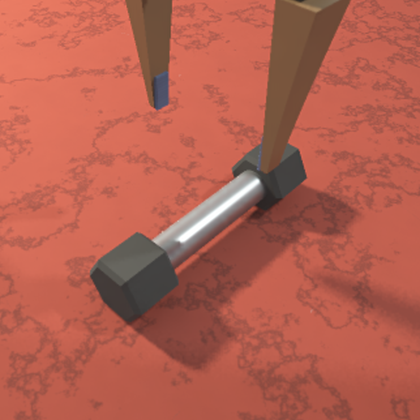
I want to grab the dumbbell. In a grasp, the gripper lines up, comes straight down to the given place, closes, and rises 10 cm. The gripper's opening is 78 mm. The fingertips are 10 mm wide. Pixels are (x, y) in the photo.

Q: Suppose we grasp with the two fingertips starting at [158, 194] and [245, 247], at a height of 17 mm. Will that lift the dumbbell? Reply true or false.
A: true
